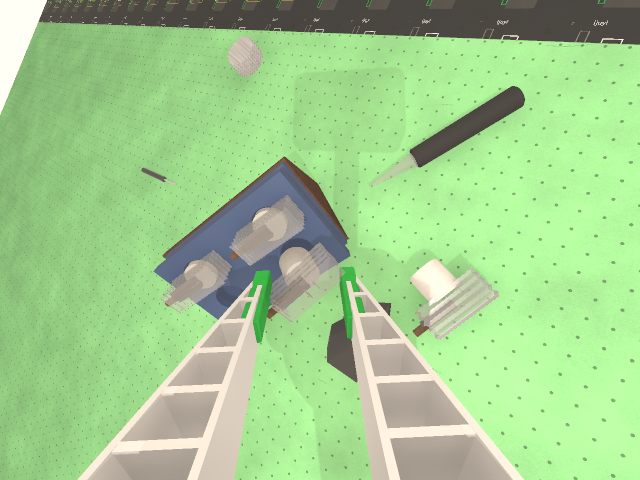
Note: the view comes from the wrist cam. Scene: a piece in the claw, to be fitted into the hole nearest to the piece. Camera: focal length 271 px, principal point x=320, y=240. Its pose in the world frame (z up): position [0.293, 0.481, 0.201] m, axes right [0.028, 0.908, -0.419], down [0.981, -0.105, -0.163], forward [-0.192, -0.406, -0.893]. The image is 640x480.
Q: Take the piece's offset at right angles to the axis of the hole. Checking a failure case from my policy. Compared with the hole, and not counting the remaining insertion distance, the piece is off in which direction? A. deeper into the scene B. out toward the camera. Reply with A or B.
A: A
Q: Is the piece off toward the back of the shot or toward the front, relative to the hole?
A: Toward the back
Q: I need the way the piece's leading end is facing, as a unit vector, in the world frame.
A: [-0.58, -0.60, -0.56]
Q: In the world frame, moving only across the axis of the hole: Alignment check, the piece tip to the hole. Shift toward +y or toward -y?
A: +y
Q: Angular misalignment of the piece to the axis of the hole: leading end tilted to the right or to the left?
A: Left
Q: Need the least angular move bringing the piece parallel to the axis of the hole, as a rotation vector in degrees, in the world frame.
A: [13, -2, -12]
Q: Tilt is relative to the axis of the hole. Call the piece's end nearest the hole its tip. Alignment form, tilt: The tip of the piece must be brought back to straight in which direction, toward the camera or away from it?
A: The tip must be brought back 5.9° toward the camera.
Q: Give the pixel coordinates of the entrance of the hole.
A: x=298, y=253
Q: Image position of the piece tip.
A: x=294, y=260
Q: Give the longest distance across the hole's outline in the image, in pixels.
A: 33 px
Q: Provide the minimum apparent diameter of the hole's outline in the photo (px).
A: 28 px
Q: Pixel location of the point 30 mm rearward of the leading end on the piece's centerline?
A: x=307, y=284
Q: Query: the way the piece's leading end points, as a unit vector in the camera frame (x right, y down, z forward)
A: [-0.32, -0.41, 0.85]
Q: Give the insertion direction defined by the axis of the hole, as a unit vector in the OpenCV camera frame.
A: [-0.03, -0.50, 0.87]
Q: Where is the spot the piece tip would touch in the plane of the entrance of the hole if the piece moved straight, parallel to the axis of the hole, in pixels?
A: x=295, y=256
